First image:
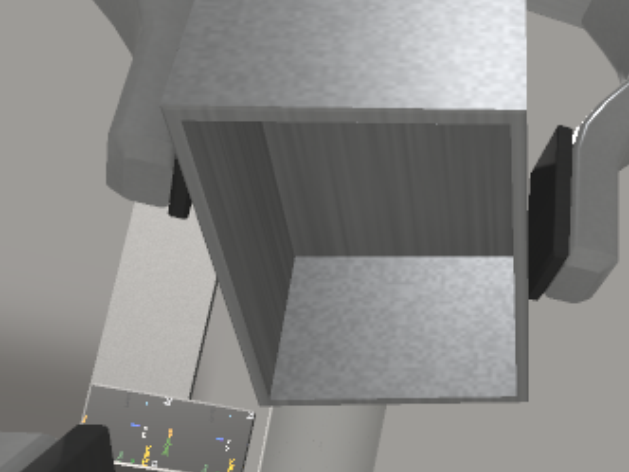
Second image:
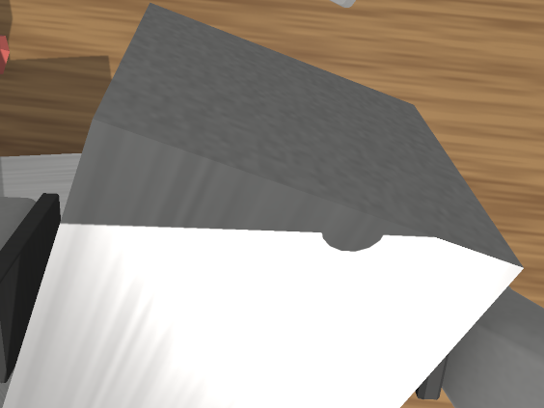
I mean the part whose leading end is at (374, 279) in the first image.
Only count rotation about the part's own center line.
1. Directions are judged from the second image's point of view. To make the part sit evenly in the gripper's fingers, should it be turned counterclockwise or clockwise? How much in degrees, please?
Counterclockwise, 20°
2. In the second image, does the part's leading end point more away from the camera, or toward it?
Away
